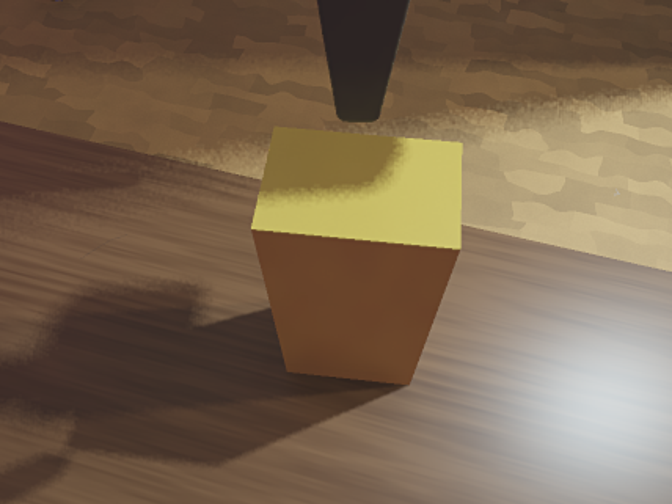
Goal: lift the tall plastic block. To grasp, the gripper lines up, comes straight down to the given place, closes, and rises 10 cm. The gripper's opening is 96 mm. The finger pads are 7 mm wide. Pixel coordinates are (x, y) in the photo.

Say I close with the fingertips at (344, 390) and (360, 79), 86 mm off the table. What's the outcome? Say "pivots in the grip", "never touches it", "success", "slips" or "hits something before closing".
success
